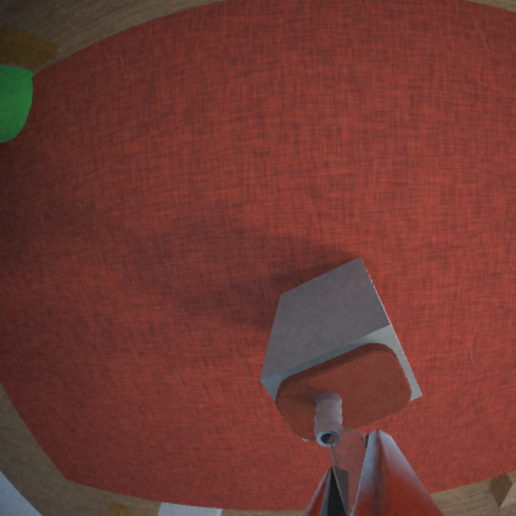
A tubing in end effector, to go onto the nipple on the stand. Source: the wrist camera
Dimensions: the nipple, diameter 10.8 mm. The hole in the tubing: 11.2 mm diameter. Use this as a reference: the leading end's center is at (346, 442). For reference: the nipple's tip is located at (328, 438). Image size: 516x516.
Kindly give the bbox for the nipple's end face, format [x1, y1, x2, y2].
[316, 430, 340, 447]

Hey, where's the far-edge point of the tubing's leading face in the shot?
(347, 456)

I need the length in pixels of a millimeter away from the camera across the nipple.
2.0

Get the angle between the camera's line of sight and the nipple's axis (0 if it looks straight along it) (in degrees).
43 degrees

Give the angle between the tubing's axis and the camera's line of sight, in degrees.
44 degrees

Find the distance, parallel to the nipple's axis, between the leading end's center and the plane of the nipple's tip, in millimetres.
2.0 mm

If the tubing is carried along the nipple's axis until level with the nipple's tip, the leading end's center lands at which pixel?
(346, 438)

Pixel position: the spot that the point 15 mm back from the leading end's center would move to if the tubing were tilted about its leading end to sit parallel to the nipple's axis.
(348, 474)

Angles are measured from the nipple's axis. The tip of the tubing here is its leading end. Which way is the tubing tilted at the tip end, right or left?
Left
